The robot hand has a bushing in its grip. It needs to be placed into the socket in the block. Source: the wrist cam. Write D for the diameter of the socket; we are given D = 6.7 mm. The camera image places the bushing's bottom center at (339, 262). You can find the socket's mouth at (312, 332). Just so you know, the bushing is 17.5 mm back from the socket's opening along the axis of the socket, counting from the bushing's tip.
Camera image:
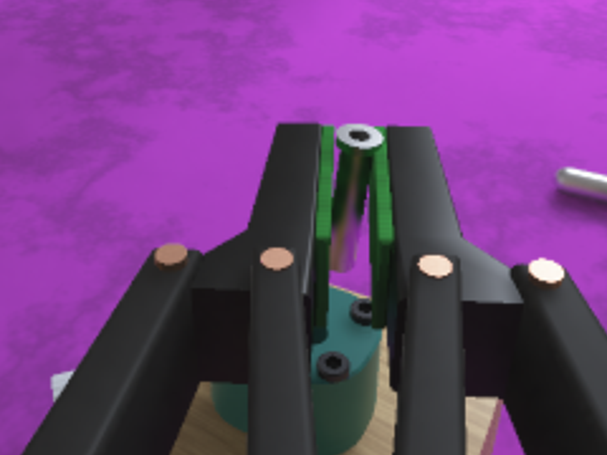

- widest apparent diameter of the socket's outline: 32 px
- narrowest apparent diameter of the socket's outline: 23 px
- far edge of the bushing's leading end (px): (339, 252)
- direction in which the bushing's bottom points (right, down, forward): [-0.08, 0.86, 0.51]
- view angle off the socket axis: 44°
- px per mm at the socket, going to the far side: 3.5
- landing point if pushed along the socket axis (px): (337, 324)
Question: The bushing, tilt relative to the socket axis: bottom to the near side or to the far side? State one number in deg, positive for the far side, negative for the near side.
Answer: -1
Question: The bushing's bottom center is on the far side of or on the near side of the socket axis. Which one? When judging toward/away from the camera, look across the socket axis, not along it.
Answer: far side
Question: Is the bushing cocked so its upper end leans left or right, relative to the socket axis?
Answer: right
